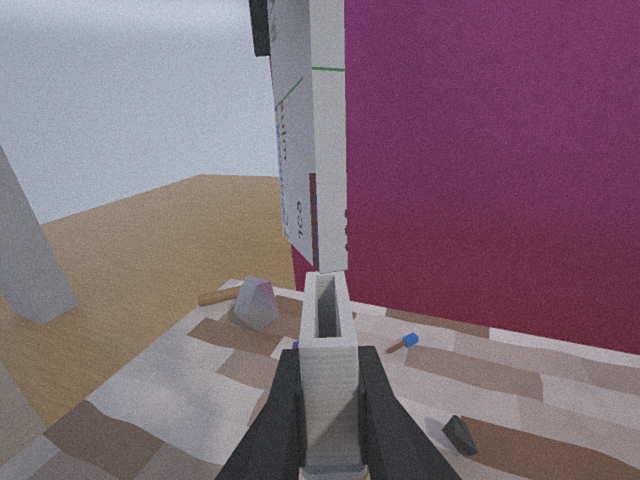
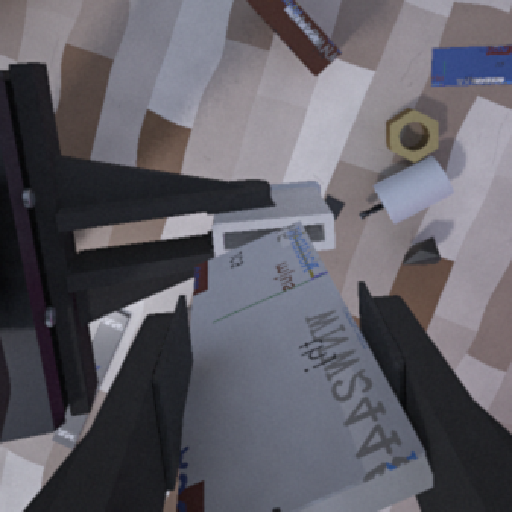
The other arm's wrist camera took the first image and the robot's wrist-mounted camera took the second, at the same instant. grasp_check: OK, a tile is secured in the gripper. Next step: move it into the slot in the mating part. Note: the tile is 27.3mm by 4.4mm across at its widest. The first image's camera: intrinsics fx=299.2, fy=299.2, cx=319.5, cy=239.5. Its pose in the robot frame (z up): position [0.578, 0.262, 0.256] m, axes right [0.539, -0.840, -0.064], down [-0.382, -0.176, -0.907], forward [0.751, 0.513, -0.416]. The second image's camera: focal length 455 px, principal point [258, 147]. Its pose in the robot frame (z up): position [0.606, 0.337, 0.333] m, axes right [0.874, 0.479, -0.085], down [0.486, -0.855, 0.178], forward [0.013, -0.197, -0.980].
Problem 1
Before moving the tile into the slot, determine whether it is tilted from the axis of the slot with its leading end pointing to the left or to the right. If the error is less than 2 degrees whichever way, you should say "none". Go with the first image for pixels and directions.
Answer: none
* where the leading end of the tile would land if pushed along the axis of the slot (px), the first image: [312, 316]
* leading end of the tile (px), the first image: [308, 249]
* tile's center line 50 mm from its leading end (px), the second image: [283, 406]
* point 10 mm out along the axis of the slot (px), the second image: [277, 252]
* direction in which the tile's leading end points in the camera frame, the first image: [0.04, 0.97, 0.24]
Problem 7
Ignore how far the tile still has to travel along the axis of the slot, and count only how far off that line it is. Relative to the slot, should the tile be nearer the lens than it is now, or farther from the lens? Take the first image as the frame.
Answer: Farther
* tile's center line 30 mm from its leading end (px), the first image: [300, 74]
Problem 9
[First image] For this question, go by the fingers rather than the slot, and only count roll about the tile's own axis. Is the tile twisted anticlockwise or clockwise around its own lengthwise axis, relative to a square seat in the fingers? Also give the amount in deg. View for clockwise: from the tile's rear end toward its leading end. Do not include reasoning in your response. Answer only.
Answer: anticlockwise, 18 degrees
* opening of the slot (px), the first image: [326, 300]
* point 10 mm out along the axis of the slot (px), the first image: [324, 258]
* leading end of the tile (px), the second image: [251, 250]
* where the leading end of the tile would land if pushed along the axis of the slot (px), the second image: [249, 229]
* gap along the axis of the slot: 0.0144 m
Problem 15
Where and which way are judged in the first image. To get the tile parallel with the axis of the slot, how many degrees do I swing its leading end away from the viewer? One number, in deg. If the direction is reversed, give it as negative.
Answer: 3
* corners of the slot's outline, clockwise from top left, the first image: [315, 275], [334, 274], [341, 337], [314, 338]
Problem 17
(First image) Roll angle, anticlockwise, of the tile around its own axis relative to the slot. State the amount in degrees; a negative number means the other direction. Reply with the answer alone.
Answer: 18
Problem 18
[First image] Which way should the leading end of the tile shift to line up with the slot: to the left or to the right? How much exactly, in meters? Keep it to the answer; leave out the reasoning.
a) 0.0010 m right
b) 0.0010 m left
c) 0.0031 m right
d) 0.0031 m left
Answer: c
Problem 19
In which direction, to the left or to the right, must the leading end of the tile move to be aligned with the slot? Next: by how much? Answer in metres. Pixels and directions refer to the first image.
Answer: right, 0.0031 m
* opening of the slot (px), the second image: [274, 236]
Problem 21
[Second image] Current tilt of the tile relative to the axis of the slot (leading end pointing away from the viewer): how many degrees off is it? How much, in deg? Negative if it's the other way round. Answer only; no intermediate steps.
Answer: -1
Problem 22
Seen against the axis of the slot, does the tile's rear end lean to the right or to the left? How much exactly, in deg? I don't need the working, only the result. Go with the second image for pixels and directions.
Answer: right, 3 degrees
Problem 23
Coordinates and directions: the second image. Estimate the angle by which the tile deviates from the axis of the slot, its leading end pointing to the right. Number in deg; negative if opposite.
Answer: -3
